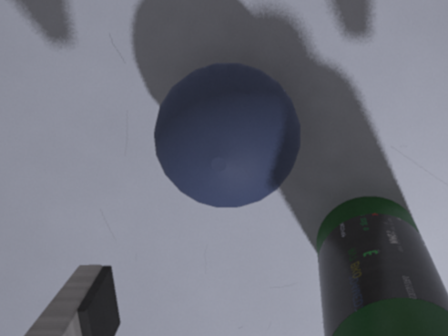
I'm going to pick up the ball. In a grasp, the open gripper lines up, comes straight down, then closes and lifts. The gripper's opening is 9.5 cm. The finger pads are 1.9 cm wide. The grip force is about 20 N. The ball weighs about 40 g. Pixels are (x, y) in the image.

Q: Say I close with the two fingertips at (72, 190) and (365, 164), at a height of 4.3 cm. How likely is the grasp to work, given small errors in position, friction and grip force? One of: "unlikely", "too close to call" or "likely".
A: unlikely
